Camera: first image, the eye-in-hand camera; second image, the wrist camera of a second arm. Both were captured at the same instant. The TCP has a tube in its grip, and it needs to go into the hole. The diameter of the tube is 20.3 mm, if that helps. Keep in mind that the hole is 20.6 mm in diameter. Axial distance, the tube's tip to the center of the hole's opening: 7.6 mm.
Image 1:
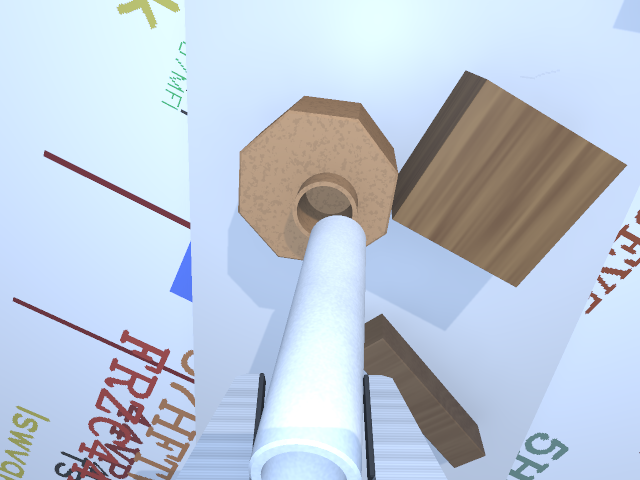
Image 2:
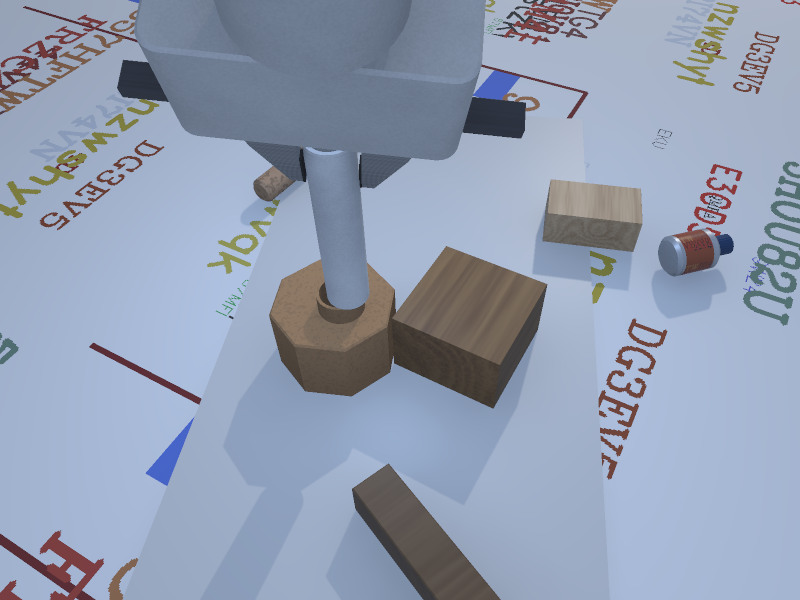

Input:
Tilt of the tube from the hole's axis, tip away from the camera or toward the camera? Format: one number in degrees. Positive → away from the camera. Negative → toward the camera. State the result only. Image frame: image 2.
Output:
+2

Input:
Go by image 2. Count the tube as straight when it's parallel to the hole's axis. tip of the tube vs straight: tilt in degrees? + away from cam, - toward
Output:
+2°

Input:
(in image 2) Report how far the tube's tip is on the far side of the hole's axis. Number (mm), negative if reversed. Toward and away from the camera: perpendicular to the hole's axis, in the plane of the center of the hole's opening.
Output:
-8.6

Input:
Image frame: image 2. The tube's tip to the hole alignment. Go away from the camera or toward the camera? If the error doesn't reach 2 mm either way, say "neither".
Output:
Away

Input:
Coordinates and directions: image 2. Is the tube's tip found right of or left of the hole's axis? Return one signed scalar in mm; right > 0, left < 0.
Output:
+4.1
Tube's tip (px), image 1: (337, 241)
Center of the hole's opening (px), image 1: (324, 212)
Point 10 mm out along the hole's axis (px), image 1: (321, 223)
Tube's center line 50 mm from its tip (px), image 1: (324, 332)
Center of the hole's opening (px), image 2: (339, 291)
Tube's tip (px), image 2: (348, 292)
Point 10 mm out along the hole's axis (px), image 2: (337, 277)
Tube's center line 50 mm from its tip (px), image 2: (338, 217)
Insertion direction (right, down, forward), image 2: [0.02, 0.65, 0.76]
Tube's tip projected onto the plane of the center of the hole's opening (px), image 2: (349, 303)
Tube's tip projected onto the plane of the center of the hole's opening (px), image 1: (339, 232)

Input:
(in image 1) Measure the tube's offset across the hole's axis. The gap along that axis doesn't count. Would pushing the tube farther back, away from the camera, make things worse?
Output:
Yes
